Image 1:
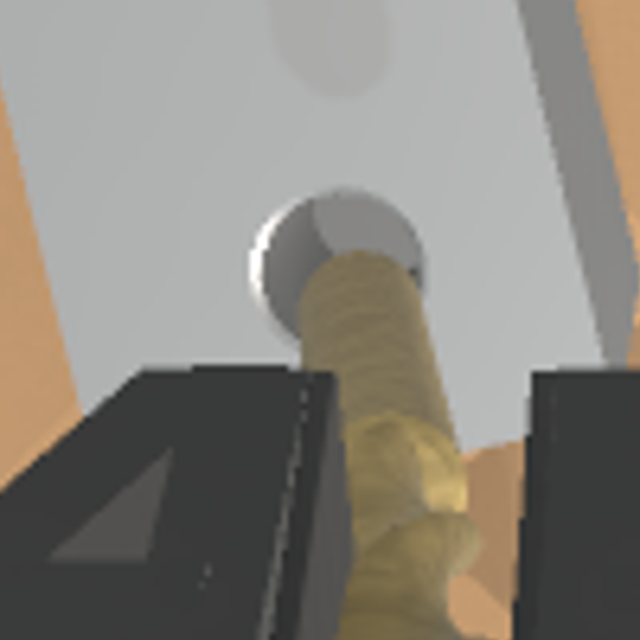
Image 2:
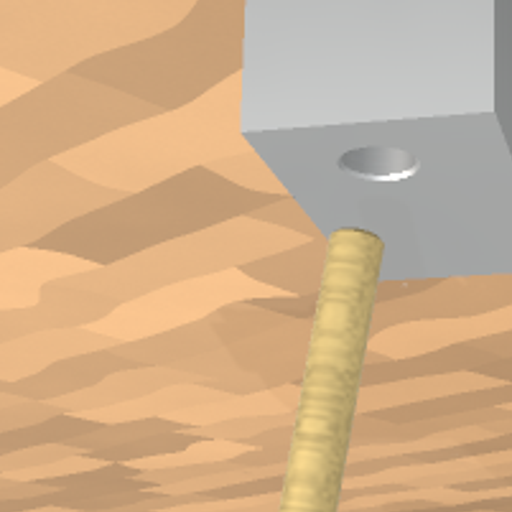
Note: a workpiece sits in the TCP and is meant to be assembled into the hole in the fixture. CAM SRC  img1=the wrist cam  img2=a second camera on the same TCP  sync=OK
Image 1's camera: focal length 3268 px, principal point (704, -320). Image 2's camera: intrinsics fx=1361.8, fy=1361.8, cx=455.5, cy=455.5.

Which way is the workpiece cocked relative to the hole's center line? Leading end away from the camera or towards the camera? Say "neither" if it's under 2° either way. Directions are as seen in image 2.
neither

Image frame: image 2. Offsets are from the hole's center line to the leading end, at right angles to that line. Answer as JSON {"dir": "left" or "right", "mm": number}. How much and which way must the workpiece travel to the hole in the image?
{"dir": "right", "mm": 2}

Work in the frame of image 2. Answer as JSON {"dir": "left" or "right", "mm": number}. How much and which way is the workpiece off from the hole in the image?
{"dir": "left", "mm": 2}
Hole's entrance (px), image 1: (338, 274)
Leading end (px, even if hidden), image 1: (359, 309)
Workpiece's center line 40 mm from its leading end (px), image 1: (397, 549)
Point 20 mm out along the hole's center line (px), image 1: (276, 374)
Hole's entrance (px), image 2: (378, 164)
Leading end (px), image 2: (358, 235)
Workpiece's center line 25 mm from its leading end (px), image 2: (313, 481)
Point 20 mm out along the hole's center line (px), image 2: (375, 356)
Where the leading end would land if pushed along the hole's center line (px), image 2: (359, 163)
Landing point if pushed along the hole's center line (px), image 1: (379, 274)
